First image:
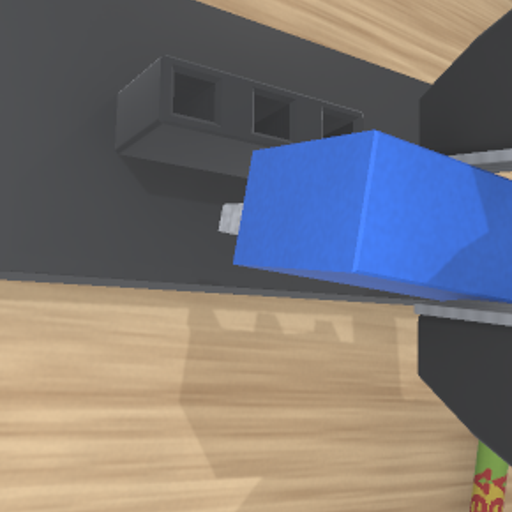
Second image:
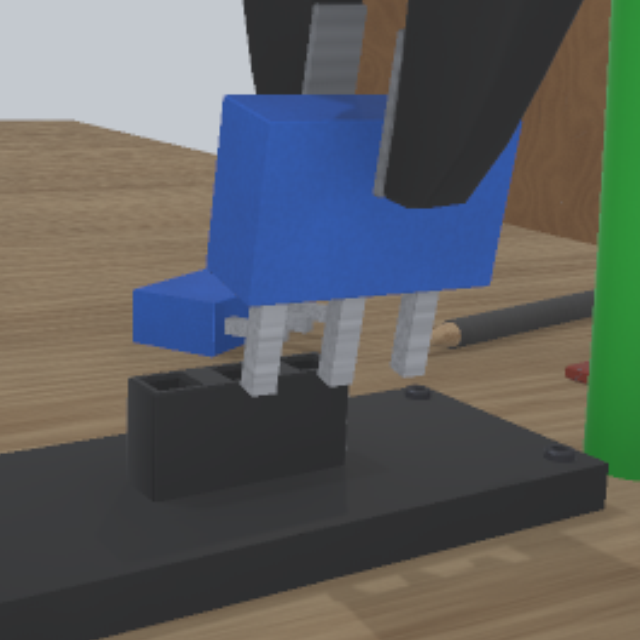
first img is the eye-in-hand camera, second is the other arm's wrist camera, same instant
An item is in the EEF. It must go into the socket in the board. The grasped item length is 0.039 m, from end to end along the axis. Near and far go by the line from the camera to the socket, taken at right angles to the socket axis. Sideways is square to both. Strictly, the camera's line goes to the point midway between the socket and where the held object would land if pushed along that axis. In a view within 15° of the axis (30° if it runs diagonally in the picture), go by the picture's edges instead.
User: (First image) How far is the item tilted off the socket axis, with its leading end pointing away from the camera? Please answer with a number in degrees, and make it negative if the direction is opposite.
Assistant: 6
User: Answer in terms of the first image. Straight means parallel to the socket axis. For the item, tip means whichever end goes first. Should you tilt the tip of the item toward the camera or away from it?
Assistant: toward
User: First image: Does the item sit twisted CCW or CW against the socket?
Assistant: It sits twisted 4° CW.
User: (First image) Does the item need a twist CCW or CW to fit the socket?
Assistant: It needs a 4° twist CCW.
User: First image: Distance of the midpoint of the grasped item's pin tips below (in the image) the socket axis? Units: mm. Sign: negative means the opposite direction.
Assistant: 18
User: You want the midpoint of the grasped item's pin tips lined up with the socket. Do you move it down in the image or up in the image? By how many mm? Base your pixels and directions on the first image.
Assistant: Up, 18 mm
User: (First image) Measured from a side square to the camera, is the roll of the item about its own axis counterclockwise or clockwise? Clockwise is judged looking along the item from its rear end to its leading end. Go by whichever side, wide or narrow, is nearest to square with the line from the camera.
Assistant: Clockwise
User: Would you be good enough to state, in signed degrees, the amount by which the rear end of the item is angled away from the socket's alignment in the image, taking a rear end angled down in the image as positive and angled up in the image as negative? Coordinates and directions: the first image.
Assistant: +9°
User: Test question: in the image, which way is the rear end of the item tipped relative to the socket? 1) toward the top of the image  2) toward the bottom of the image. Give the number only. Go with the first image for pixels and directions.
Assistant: 2
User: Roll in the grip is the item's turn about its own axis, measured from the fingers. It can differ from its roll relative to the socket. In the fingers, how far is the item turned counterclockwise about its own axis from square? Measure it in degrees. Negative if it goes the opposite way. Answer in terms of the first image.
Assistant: -11
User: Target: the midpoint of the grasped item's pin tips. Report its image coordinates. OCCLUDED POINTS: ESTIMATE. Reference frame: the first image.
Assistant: (310, 237)
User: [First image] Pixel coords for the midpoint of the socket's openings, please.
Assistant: (274, 116)
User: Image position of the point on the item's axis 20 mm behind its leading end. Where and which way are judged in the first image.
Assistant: (395, 238)
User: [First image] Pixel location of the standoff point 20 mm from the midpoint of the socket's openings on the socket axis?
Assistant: (354, 70)
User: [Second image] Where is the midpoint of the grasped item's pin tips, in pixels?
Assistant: (334, 379)
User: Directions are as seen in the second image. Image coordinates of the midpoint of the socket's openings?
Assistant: (241, 371)
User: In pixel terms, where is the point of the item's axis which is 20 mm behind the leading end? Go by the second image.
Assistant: (355, 244)
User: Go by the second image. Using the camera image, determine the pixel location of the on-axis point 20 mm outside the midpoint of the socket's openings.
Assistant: (245, 240)
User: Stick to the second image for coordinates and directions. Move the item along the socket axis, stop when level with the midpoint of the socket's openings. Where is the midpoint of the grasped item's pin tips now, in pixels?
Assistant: (333, 401)
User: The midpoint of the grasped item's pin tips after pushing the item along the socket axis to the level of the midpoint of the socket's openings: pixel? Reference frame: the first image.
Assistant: (298, 241)
